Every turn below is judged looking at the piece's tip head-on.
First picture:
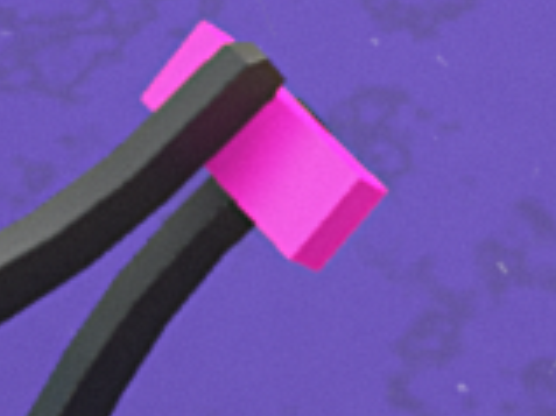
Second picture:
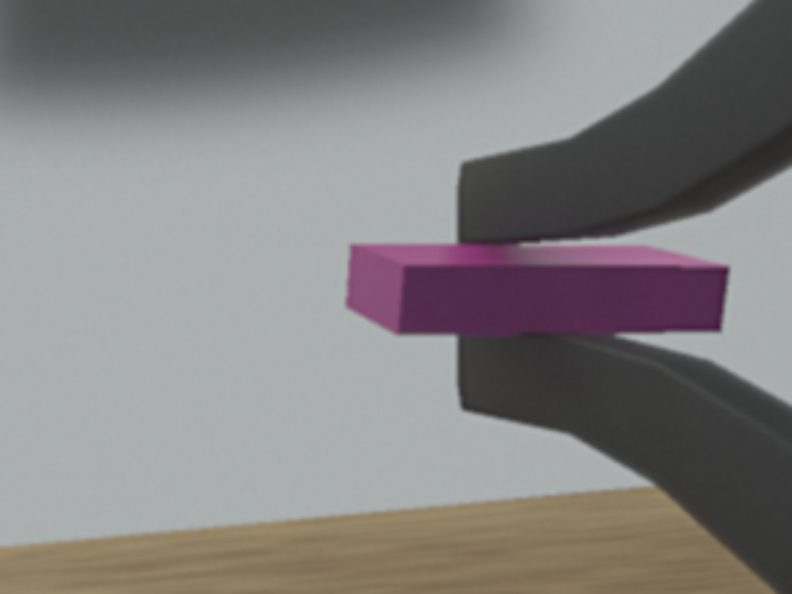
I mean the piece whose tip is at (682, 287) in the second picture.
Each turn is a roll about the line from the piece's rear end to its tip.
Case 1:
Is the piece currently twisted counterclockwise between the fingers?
Yes
